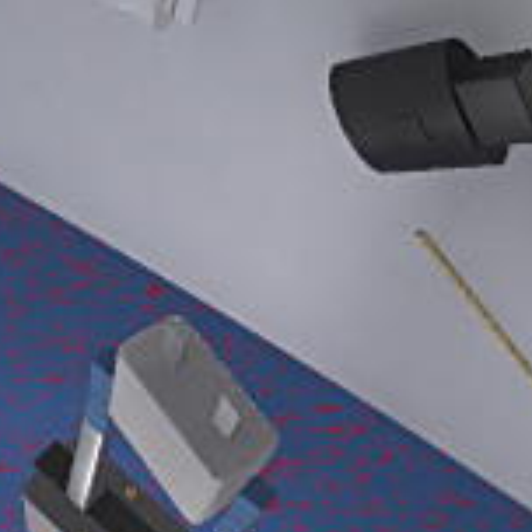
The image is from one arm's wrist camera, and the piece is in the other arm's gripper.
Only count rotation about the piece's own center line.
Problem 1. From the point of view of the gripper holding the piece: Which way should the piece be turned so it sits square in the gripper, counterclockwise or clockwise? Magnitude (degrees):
12° clockwise
